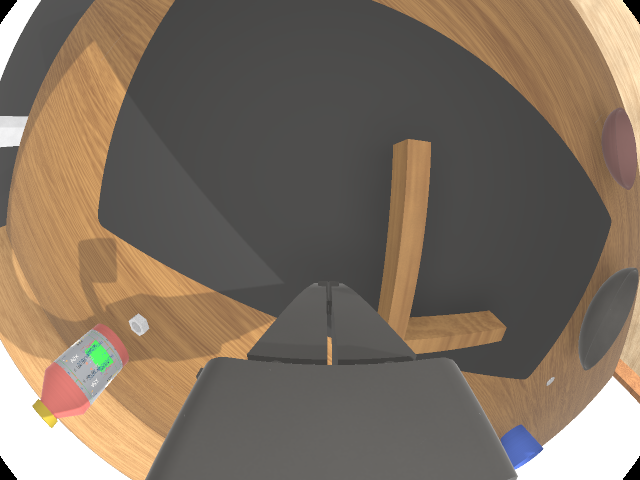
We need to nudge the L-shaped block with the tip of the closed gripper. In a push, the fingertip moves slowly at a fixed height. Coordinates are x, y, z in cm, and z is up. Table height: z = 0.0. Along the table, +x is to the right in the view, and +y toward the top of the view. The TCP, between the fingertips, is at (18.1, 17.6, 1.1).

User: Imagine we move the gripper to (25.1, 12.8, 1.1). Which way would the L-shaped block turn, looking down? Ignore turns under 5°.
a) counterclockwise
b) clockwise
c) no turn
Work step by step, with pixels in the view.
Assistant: The push goes from (328, 287) to (413, 338).
In the view, it goes mostly right.
The center of mass is at (426, 291).
The push's line passes below the center of mass.
Pushing right, below the center of mass, turns it counterclockwise.
Answer: a

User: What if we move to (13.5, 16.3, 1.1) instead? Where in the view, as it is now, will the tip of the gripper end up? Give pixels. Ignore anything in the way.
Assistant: (264, 302)

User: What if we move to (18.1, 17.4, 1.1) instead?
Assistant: (328, 290)

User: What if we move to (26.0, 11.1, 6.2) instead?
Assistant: (440, 396)

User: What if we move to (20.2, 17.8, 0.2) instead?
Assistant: (357, 280)
